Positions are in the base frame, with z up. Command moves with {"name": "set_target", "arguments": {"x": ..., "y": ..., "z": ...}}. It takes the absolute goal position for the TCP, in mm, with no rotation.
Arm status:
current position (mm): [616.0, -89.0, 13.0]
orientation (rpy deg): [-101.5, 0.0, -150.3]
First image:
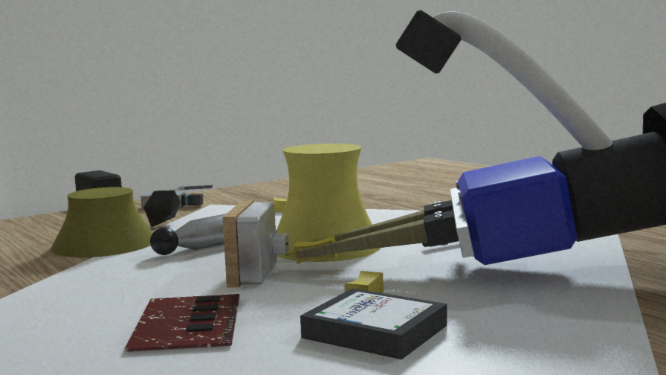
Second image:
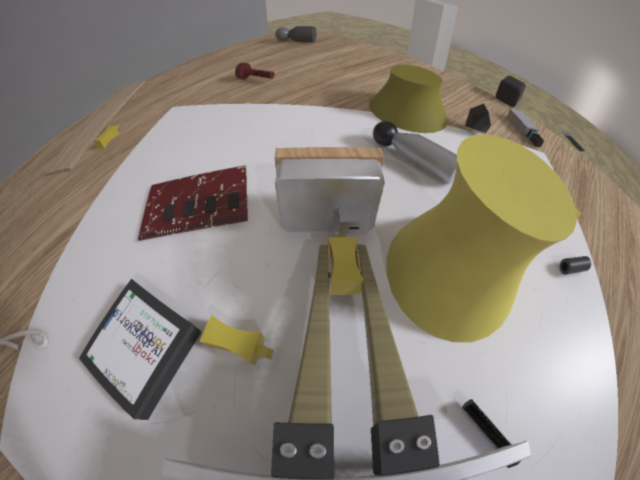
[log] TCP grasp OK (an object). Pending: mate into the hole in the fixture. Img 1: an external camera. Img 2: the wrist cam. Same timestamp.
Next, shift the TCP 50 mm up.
{"name": "set_target", "arguments": {"x": 616.0, "y": -89.0, "z": 63.0}}
